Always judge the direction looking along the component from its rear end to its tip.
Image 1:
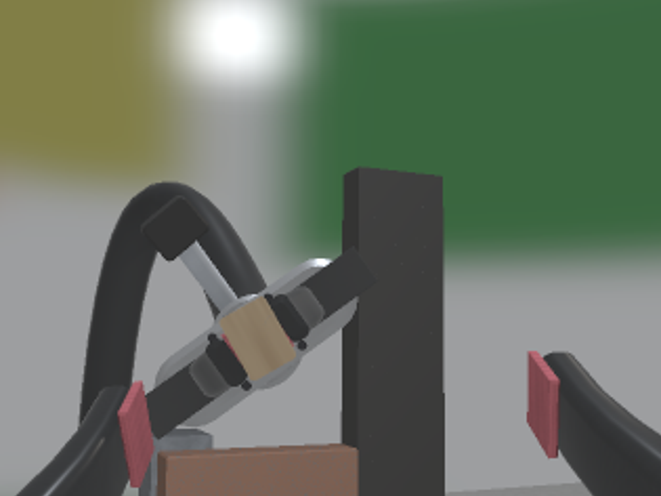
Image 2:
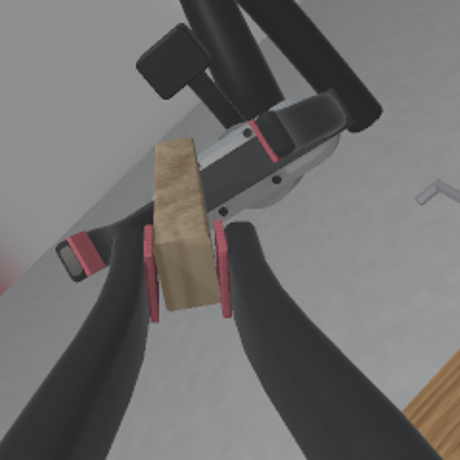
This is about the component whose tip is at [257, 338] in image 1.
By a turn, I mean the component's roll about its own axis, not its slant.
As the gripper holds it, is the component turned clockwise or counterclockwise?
Counterclockwise
